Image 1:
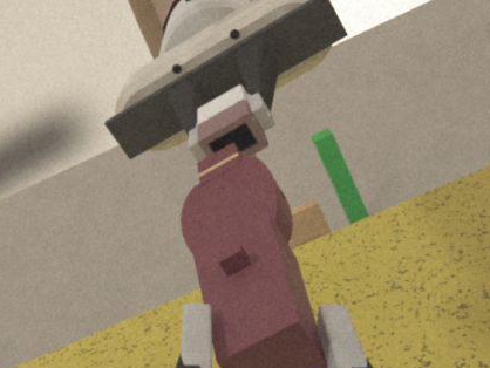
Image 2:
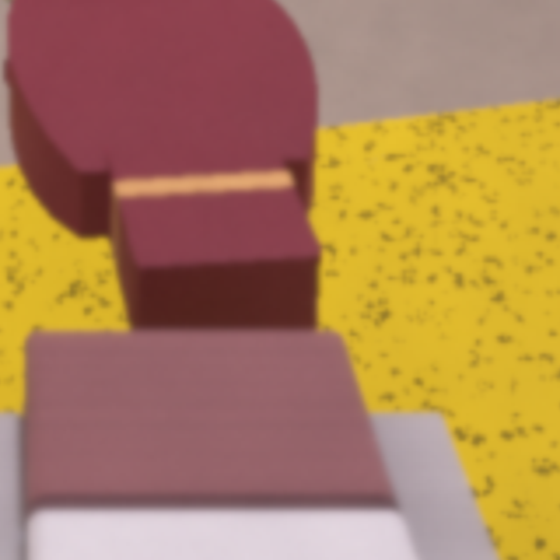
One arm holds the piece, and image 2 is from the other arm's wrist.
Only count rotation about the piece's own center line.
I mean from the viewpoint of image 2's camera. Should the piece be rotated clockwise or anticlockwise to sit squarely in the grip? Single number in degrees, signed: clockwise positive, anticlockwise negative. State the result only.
-30
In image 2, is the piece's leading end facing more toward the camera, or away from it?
toward
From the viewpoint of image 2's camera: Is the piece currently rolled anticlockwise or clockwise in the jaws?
clockwise
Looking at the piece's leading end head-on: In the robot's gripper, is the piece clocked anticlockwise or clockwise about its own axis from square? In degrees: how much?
30 degrees clockwise
